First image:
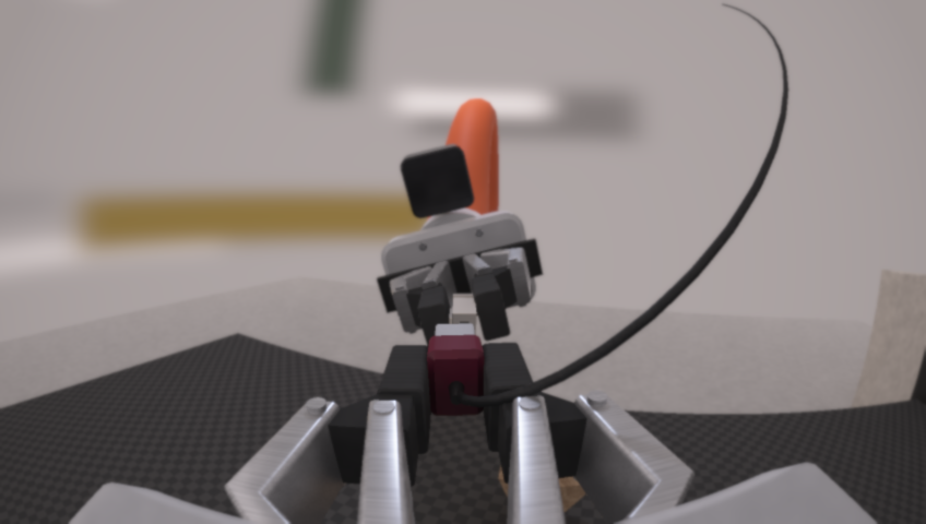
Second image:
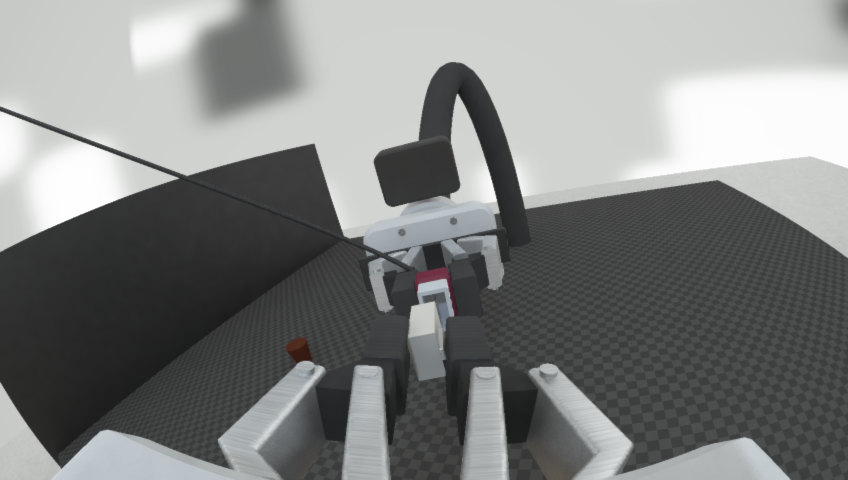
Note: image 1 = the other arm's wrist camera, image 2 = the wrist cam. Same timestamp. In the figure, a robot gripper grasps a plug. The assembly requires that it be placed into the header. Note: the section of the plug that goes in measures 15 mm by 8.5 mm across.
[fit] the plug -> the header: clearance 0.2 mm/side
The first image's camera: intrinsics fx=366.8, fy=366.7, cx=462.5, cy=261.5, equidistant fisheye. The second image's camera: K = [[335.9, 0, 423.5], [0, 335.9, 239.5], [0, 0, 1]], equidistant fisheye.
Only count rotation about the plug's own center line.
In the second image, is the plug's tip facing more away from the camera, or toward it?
Away

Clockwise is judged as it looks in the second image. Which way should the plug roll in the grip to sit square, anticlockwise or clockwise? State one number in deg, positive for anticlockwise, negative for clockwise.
-14
